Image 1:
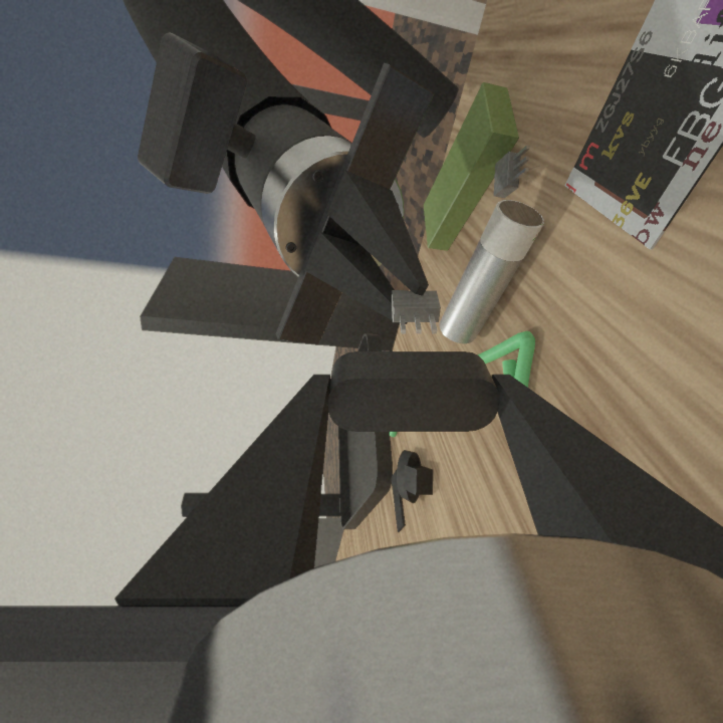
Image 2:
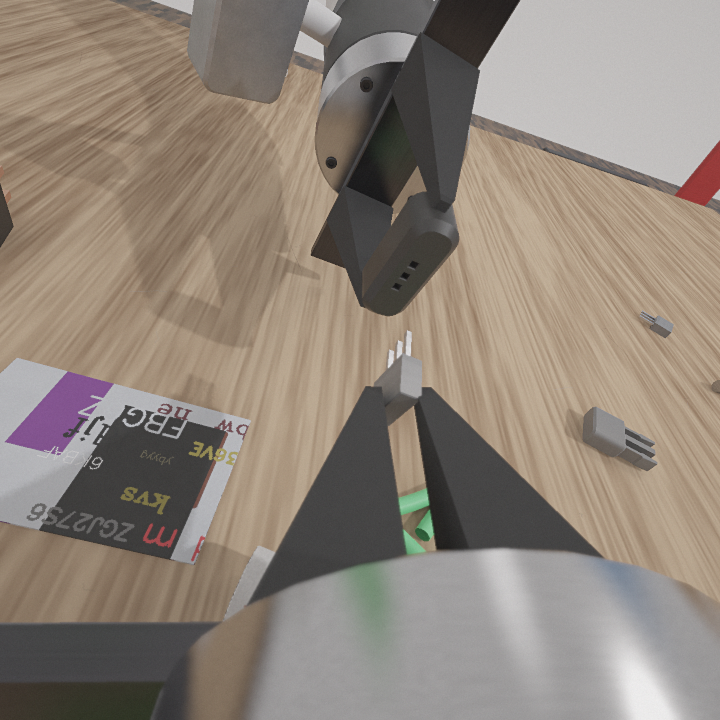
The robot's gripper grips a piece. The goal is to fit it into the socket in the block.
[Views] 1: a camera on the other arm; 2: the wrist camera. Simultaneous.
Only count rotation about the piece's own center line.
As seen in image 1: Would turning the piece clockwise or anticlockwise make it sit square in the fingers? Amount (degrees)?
Clockwise, 25 degrees
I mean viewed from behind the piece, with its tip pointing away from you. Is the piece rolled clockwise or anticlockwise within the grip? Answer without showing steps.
Clockwise
